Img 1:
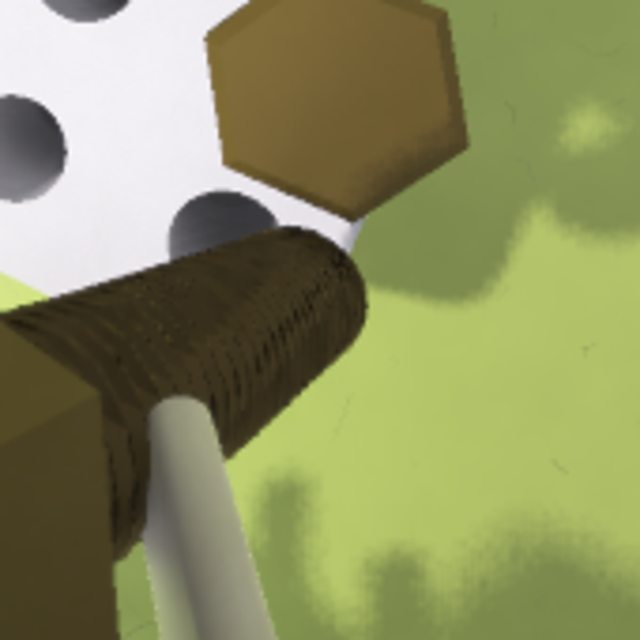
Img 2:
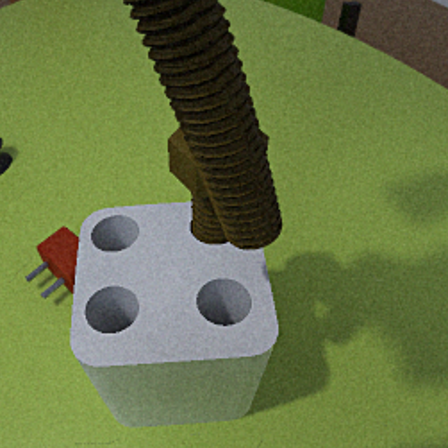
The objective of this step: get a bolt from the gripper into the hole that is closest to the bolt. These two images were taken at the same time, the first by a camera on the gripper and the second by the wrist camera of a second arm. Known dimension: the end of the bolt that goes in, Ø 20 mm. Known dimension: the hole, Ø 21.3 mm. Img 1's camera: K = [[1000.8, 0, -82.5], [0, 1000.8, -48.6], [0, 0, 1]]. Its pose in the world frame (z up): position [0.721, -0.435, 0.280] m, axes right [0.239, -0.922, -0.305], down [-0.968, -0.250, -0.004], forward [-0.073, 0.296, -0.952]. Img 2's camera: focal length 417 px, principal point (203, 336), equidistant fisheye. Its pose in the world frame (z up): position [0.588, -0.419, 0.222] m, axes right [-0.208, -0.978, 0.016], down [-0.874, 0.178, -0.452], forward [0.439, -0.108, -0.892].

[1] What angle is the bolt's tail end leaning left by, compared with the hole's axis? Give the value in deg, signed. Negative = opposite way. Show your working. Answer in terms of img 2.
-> Tip at (254, 228)
50 mm back along its center line: (211, 101)
If it were straight, that would be at (275, 96)
The difference has a component of 62.7 px left
At about 4.1 px/mm, that's 62.7 / 4.1 = 15.3 mm
Its tail end leans asin(15.3 / 50) = 18° that way, so its tip points right
Final answer: 18
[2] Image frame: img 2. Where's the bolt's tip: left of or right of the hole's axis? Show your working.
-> Tip at (254, 228), hole at (224, 301)
Gap along the axis ≈ 33.1 mm
Pushed straight in, it lands at (244, 284)
Its miss has a component of 17.6 px right
Scale that way ≈ 2.57 px/mm
Offset = 17.6 / 2.57 = 6.8 mm
Final answer: right
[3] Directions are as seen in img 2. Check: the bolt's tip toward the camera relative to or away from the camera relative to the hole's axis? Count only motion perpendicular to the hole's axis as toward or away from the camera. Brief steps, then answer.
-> Img 2: tip at (254, 228), hole at (224, 301)
Img 1: tip at (299, 292), hole at (226, 247)
Let g be the gap along the axis, d the offset away from img 2's camera, and s the offset to the right in img 2
s ≈ 6.9 mm
In img 2 it looks 25.1 mm out along the axis: 0.53 g + 0.85 d - 0.03 s = 25.1
In img 1 it looks 5.2 mm out along the axis: 0.27 g - 0.8 d + 0.53 s = 5.2
Solving: g = 33.0 mm, d = 9.2 mm
Final answer: away
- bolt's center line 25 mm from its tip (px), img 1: (254, 318)
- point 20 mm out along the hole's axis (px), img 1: (225, 281)
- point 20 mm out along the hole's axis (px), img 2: (227, 270)
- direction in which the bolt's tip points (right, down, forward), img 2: [0.29, 0.44, 0.85]
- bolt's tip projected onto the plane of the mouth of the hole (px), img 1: (289, 234)
